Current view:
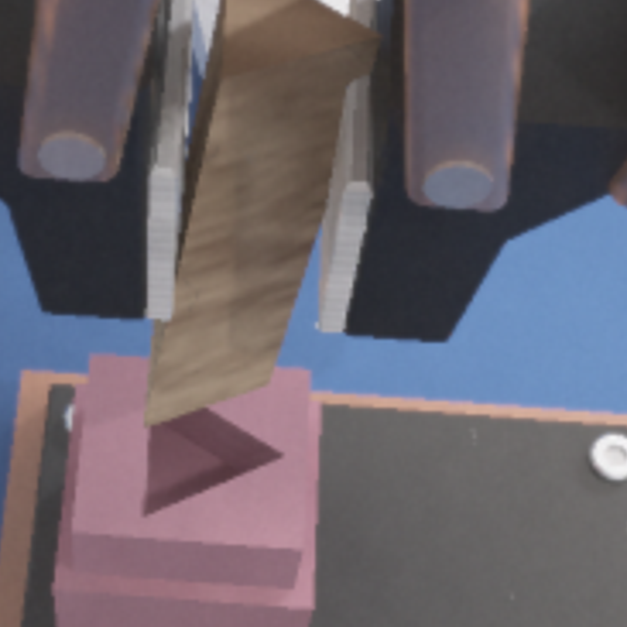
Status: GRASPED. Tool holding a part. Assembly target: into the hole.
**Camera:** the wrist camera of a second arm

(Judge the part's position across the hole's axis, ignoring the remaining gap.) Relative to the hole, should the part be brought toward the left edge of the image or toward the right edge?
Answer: It should be brought toward the right edge.
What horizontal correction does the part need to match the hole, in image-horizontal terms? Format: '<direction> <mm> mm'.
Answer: right 1.0 mm
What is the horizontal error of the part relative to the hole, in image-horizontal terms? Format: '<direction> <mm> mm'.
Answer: left 1.0 mm
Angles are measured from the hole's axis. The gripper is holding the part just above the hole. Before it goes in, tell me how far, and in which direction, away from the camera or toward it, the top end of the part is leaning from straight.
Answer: 6 degrees, away from the camera
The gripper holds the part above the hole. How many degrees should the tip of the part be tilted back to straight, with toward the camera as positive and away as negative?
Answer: -6°
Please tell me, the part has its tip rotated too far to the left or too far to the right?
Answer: Too far to the left.
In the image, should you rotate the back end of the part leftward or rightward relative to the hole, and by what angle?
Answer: Leftward, 6°
